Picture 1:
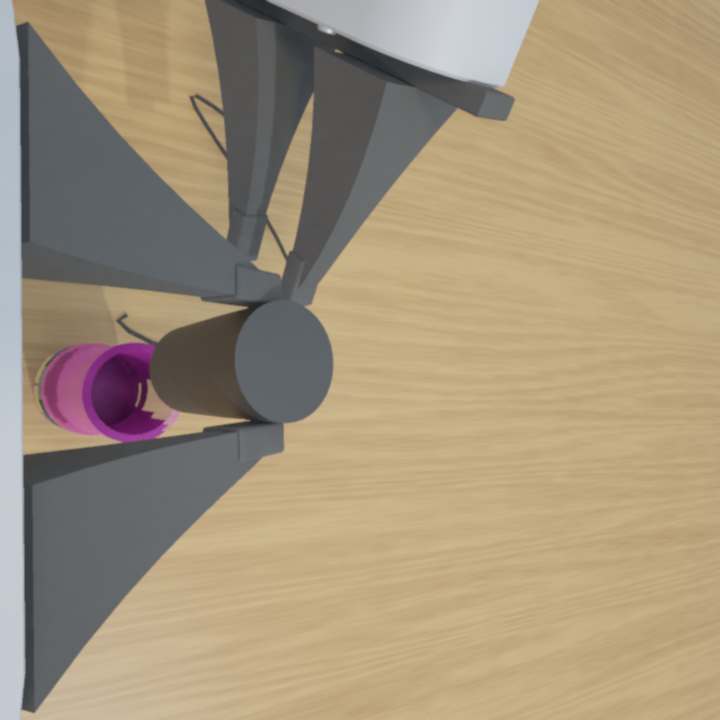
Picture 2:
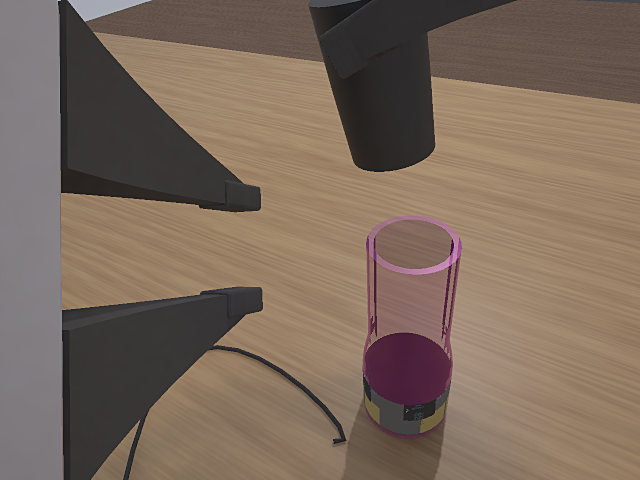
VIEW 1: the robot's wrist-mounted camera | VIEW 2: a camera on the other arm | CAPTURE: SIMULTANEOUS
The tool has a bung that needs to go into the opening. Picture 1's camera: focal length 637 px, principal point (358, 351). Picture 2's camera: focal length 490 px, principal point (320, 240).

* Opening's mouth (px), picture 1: (135, 392)
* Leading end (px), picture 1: (190, 369)
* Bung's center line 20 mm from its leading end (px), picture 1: (229, 366)
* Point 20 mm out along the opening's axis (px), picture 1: (153, 394)
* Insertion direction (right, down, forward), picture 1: [-0.55, 0.03, 0.83]
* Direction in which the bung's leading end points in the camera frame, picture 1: [-0.69, 0.06, 0.72]
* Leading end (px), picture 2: (393, 151)
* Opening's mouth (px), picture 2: (413, 242)
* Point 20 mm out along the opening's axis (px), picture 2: (415, 194)
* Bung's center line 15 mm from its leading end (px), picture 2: (384, 103)
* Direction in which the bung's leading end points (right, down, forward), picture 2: [0.25, 0.80, 0.55]
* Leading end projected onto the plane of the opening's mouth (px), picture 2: (391, 250)
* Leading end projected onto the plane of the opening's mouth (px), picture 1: (151, 370)
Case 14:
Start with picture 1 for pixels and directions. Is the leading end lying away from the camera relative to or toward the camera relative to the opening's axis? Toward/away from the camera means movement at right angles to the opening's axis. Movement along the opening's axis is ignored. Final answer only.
Away
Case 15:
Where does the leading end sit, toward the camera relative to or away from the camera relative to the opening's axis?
Away
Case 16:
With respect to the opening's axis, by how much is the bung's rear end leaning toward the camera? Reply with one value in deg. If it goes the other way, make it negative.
-10
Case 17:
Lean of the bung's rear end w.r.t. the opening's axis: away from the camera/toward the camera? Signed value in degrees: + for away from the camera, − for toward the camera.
+10
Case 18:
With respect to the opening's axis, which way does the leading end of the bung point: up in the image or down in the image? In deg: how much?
Down, 2°
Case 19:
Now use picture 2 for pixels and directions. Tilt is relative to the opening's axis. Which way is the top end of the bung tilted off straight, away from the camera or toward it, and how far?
Away from the camera, 2 degrees
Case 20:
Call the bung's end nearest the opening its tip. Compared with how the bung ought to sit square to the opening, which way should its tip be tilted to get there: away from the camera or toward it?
Away from the camera
